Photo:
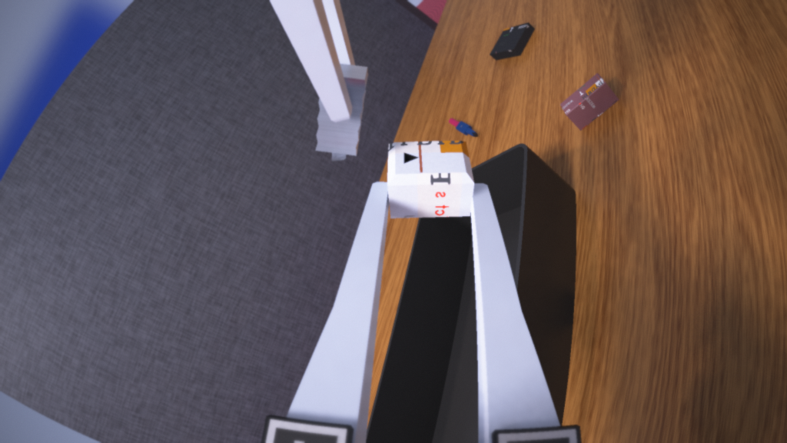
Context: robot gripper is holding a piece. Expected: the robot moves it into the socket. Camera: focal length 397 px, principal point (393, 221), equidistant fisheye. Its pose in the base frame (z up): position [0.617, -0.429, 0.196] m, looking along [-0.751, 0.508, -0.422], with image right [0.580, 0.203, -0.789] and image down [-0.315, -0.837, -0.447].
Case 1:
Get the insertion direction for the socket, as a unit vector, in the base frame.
[-0.74, -0.15, -0.65]
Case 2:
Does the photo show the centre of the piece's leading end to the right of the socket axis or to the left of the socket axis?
left
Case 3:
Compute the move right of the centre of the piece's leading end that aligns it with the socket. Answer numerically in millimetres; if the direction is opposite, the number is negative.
21.0
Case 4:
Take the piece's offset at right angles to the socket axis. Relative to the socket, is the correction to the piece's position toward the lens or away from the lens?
Toward the lens
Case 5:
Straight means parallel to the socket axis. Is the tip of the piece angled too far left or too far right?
Too far left
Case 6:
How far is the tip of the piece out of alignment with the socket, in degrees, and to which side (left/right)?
13 degrees, left
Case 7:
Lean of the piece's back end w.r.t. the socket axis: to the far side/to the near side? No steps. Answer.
far side
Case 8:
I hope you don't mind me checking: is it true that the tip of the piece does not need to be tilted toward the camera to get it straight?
Yes
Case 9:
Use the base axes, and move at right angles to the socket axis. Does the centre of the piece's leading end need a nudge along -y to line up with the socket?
no
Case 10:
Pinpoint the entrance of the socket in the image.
(408, 157)
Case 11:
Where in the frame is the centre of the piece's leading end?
(336, 159)
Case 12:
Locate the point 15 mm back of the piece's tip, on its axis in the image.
(341, 113)
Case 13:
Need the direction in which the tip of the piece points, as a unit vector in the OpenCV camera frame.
[-0.16, 0.74, 0.65]
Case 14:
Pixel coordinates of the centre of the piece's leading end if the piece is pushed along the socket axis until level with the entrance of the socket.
(337, 160)
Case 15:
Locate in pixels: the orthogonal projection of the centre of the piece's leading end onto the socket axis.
(408, 156)
